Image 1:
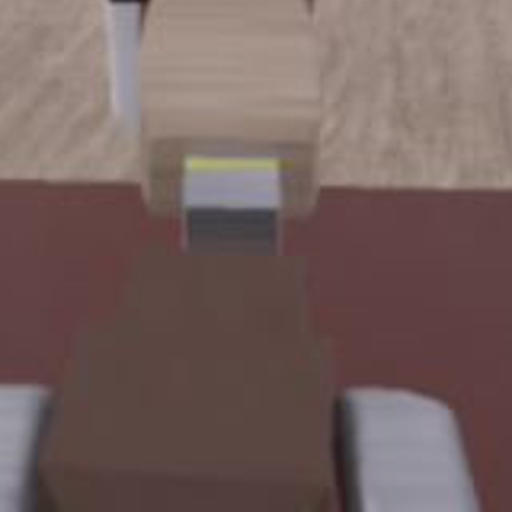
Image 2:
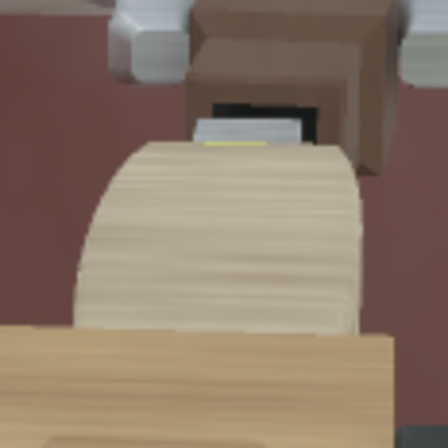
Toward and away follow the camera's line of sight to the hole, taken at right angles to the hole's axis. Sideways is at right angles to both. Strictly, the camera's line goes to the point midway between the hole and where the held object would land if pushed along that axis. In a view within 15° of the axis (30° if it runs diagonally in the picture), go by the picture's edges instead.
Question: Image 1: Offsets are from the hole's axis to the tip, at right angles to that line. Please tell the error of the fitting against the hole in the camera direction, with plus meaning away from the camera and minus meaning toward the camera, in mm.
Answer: -1.4 mm
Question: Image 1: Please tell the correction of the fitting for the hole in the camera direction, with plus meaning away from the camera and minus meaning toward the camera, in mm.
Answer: +1.4 mm
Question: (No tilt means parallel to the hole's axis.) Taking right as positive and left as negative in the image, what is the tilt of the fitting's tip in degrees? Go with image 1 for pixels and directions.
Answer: 5°
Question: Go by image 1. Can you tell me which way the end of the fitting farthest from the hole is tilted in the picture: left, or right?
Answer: Left
